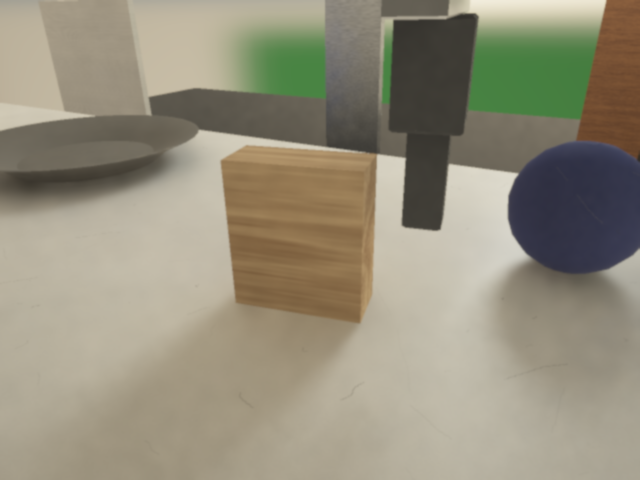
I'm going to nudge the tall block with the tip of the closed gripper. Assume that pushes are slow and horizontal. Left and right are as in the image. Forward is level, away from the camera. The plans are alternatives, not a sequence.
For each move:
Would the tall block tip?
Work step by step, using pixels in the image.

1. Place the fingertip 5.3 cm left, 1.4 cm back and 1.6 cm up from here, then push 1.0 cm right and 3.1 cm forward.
Center of mass: (302, 232)
Path: (268, 199) to (302, 170)
The push is 5.5 cm up, and the edge of the base is 1.1 cm past the center of mass.
Tipping takes table friction over about 0.2, and most tables have more.
Answer: Yes

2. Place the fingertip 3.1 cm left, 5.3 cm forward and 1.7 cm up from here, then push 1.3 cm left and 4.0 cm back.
Center of mass: (302, 232)
Path: (331, 140) to (299, 167)
The push is 5.7 cm up, and the edge of the base is 1.1 cm past the center of mass.
Tipping takes table friction over about 0.2, and most tables have more.
Answer: Yes

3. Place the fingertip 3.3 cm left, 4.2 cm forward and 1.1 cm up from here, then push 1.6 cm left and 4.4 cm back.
Center of mass: (302, 232)
Path: (327, 161) to (281, 198)
The push is 5.1 cm up, and the edge of the base is 1.1 cm past the center of mass.
Tipping takes table friction over about 0.2, and most tables have more.
Answer: Yes

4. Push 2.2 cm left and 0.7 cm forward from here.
Center of mass: (302, 232)
Path: (422, 224) to (359, 217)
The push is 4.0 cm up, and the edge of the base is 2.7 cm past the center of mass.
Tipping takes table friction over about 0.7, and most tables have less.
Answer: No

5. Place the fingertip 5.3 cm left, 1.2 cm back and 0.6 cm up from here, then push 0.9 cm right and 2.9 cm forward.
Center of mass: (302, 232)
Path: (270, 224) to (300, 193)
The push is 4.6 cm up, and the edge of the base is 1.1 cm past the center of mass.
Tipping takes table friction over about 0.2, and most tables have more.
Answer: Yes
